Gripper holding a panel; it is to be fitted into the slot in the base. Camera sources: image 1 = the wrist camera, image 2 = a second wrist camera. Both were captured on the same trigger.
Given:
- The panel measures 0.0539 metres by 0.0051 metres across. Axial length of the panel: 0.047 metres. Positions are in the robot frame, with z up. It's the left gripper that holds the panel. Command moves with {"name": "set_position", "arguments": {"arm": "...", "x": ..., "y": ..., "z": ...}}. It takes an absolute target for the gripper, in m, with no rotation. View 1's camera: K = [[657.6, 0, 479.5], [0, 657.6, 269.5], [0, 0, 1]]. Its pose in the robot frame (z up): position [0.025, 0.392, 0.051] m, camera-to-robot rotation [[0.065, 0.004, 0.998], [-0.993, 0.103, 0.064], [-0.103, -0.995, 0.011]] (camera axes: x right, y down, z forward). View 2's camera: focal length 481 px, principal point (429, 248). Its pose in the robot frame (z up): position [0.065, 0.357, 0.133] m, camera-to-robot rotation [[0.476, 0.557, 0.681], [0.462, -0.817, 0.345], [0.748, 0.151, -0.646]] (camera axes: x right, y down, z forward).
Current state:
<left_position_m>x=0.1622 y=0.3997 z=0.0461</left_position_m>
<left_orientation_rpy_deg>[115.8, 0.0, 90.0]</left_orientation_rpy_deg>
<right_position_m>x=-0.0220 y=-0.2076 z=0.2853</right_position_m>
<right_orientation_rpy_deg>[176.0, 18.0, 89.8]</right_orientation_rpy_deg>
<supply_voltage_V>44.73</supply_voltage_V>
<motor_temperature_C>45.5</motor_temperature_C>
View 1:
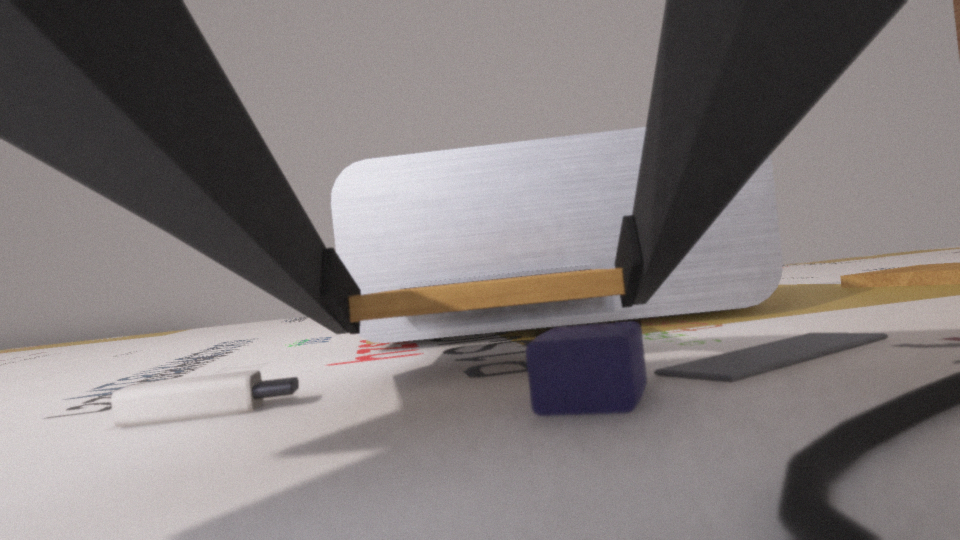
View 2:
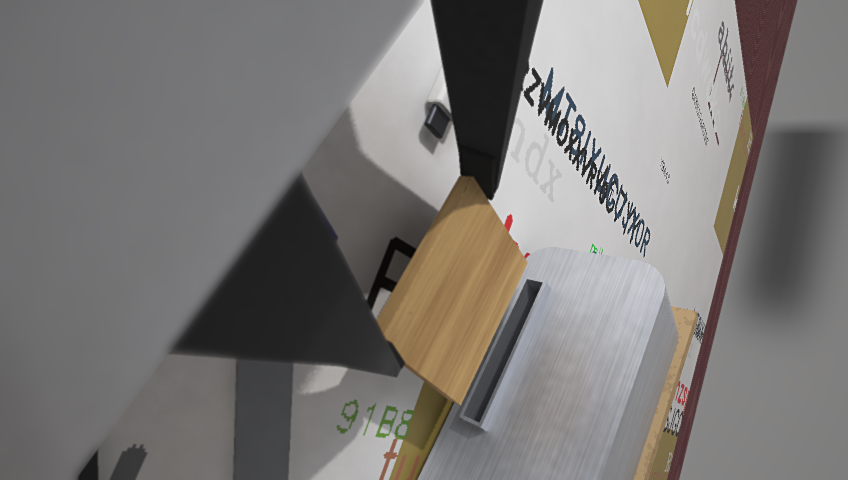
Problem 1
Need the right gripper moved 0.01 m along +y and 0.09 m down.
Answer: {"name": "set_position", "arguments": {"arm": "right", "x": -0.0220, "y": -0.1976, "z": 0.1953}}
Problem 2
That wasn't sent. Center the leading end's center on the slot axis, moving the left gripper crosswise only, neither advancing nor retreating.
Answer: {"name": "set_position", "arguments": {"arm": "left", "x": 0.1622, "y": 0.3998, "z": 0.0453}}
